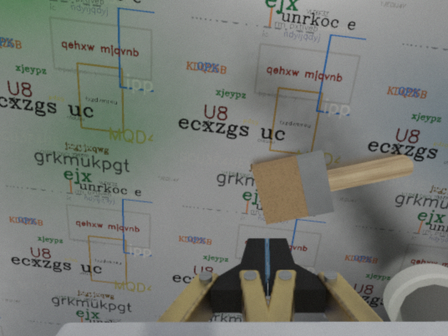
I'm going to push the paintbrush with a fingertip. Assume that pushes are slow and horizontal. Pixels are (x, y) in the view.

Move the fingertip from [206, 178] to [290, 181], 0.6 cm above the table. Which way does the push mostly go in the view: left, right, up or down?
right

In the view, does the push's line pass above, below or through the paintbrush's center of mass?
Through it

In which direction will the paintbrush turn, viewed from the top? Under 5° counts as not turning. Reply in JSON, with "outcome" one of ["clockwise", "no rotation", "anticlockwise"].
{"outcome": "no rotation"}
